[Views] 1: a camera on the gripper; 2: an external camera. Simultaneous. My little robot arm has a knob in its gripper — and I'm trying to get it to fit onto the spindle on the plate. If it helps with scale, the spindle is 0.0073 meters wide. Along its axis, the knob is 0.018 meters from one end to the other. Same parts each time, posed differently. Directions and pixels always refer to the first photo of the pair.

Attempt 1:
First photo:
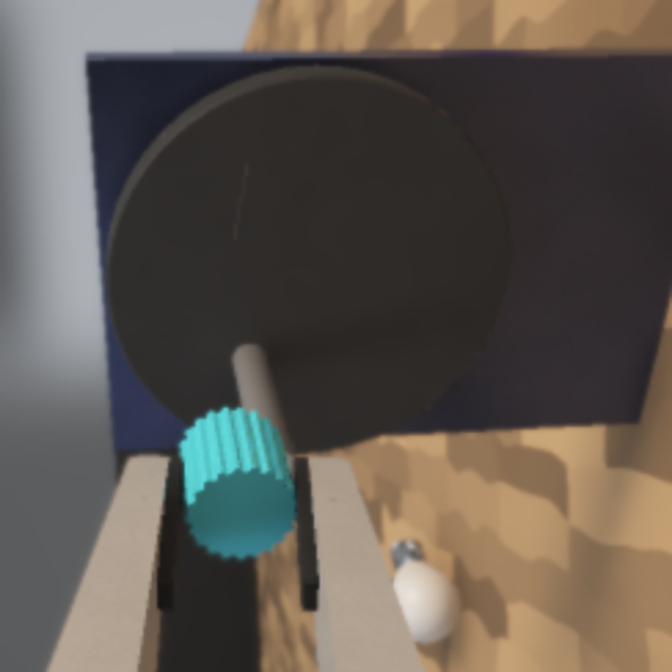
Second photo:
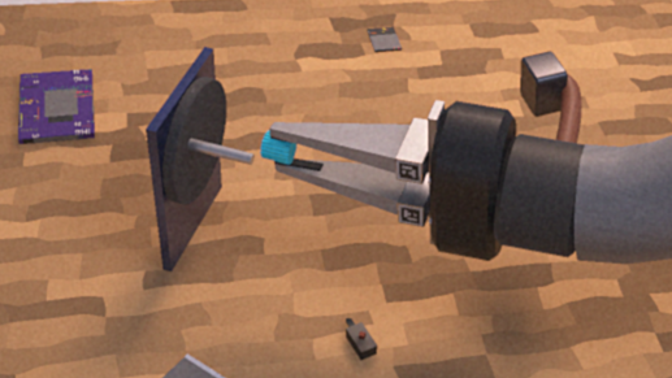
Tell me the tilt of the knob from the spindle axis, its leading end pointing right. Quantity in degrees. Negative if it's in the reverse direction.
0
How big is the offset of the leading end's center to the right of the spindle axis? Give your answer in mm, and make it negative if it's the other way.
-6.9
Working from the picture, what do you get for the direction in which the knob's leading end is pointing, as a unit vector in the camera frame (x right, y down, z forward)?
[-0.13, -0.54, 0.83]

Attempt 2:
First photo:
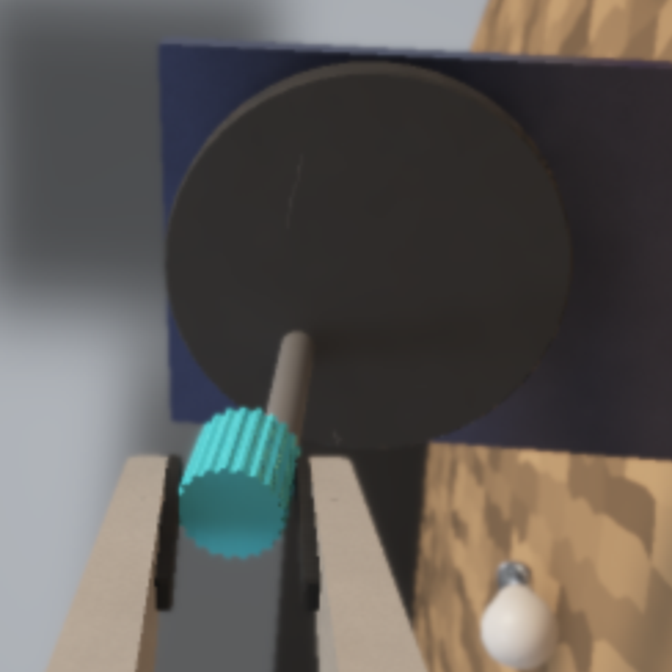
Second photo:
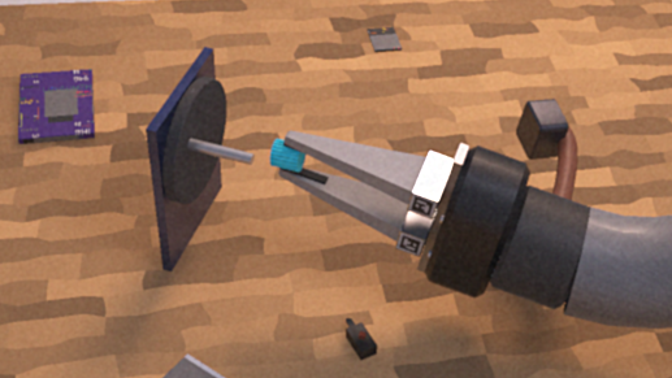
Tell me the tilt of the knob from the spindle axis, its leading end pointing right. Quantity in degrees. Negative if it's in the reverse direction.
2
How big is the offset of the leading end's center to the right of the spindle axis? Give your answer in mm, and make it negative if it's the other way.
-5.0
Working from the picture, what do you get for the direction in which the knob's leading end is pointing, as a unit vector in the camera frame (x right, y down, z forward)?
[0.16, -0.54, 0.83]

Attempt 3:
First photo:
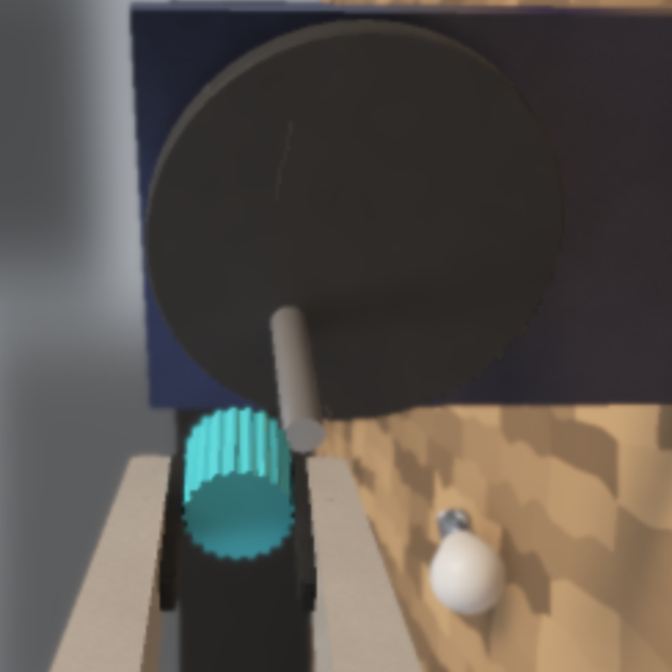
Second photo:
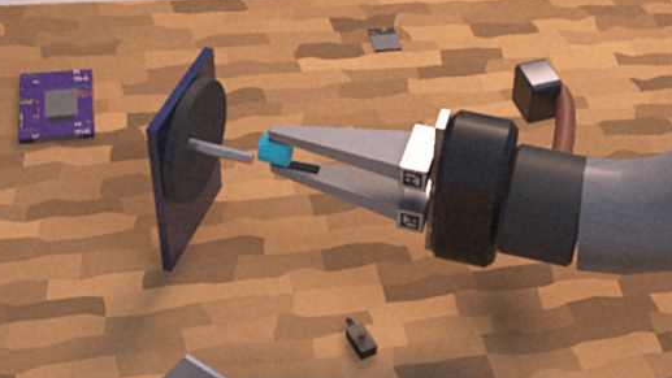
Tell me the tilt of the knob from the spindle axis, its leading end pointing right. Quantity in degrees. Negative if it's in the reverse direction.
2
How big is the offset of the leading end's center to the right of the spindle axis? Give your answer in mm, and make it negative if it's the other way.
-11.5
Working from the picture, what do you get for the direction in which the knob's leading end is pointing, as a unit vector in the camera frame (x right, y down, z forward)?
[-0.02, -0.56, 0.83]

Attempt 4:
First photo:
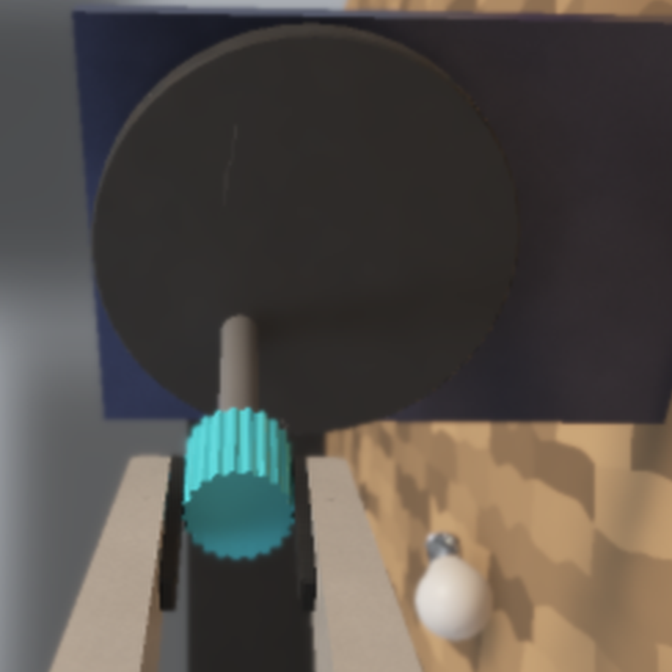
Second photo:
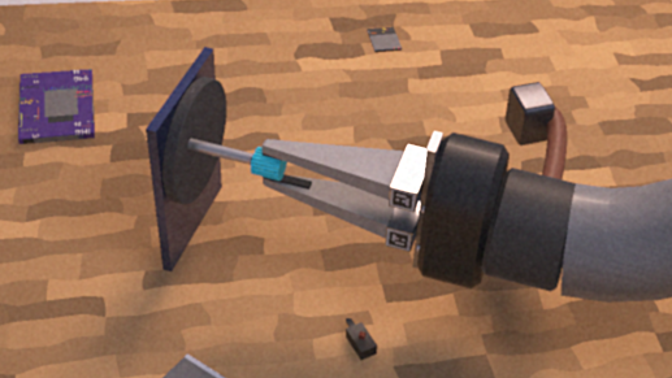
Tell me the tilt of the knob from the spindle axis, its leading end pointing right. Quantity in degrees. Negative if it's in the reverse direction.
0
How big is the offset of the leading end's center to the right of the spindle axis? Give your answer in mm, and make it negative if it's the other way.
0.0
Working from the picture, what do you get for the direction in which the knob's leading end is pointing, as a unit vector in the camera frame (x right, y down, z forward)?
[-0.02, -0.56, 0.83]
